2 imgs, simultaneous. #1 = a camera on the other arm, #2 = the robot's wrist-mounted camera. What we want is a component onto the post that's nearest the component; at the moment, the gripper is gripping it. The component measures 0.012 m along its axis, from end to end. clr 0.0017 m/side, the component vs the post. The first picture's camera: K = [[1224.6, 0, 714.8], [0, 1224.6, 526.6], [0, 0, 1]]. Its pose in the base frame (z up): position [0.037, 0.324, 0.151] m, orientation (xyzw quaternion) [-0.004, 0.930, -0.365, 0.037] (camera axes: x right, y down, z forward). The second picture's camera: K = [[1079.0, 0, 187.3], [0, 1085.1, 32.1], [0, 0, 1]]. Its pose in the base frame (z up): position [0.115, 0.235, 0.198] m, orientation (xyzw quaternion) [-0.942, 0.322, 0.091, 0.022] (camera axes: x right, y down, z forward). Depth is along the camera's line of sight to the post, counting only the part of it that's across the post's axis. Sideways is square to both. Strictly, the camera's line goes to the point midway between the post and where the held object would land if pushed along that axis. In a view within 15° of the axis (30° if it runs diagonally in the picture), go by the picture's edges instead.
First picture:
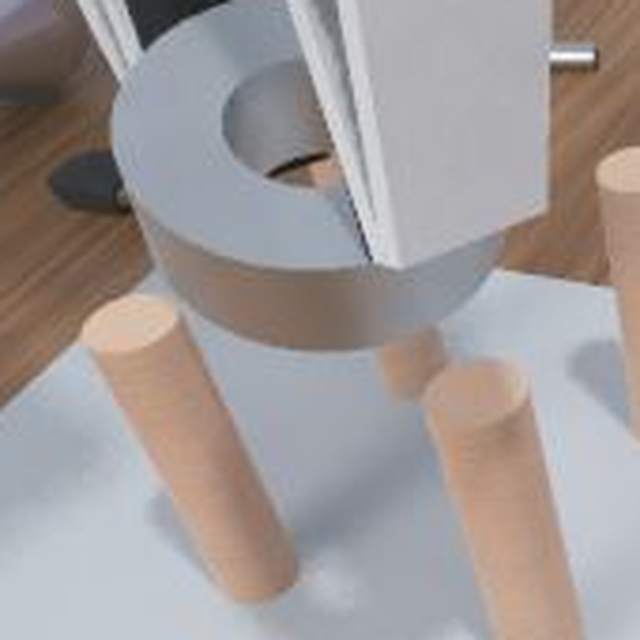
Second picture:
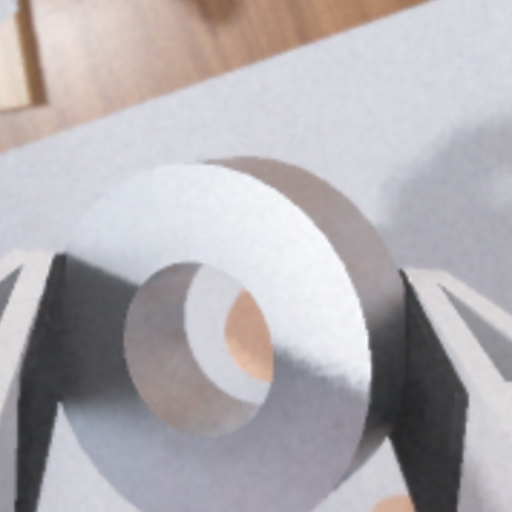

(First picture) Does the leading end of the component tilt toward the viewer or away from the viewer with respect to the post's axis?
Away

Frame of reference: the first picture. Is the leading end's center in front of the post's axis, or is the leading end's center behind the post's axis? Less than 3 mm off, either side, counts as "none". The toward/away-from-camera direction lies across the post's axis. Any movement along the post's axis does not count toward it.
In front

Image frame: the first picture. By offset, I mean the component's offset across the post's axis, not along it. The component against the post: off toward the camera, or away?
toward the camera

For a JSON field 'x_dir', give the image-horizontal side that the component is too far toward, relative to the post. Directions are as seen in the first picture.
left

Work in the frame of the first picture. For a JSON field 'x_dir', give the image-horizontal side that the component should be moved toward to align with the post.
right

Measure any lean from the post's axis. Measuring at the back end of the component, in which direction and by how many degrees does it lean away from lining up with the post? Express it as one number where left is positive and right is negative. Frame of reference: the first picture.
-7°

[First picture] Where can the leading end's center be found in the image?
x=331, y=212

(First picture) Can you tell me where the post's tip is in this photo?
x=475, y=392

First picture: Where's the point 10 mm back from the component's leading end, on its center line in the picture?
x=318, y=138

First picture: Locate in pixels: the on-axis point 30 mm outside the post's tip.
x=415, y=175

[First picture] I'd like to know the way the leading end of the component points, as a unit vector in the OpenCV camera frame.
[-0.15, 0.47, 0.87]

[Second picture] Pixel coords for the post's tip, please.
x=272, y=334

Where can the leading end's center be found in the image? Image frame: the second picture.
x=252, y=323

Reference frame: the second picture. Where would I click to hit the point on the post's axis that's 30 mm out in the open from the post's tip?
x=242, y=416

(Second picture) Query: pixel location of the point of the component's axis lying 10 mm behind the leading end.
x=207, y=343

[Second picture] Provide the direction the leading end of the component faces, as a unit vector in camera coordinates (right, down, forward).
[0.49, 0.04, 0.87]

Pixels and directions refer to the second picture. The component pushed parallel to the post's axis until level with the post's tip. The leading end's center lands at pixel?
x=281, y=259

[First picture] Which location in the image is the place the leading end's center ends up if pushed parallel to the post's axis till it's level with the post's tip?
x=406, y=433
